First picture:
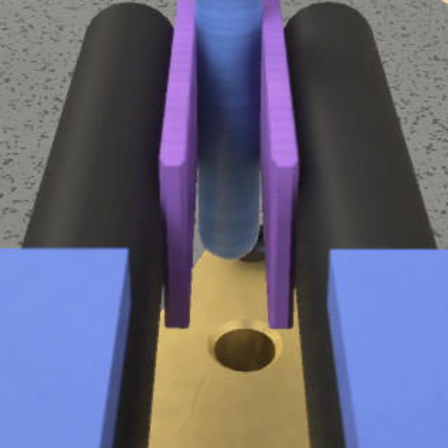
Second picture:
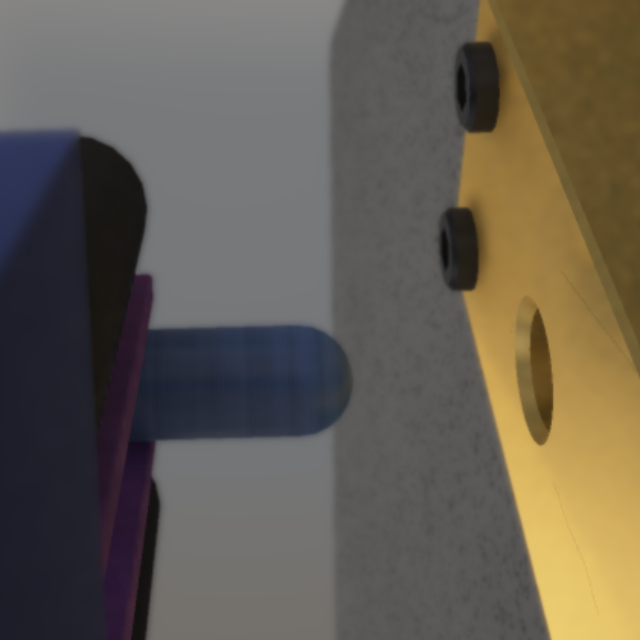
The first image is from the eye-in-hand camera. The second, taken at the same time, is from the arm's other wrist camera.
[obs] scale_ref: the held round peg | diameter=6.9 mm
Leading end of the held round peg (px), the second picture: (352, 378)
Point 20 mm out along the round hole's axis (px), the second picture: (199, 378)
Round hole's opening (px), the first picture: (244, 344)
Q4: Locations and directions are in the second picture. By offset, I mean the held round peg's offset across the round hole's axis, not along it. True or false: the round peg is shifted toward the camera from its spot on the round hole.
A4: False
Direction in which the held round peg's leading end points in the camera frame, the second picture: [1.00, -0.03, -0.01]
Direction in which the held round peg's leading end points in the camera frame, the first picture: [0.01, 0.91, 0.42]
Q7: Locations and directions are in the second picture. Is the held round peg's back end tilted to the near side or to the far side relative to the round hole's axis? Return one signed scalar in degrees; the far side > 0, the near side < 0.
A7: 0.0
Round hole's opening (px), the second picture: (532, 369)
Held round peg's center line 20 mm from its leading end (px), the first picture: (228, 99)
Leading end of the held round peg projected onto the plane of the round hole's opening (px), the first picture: (228, 325)
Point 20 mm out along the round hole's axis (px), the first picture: (246, 199)
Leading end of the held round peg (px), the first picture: (228, 253)
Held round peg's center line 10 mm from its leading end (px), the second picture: (193, 382)
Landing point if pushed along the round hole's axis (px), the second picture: (518, 374)
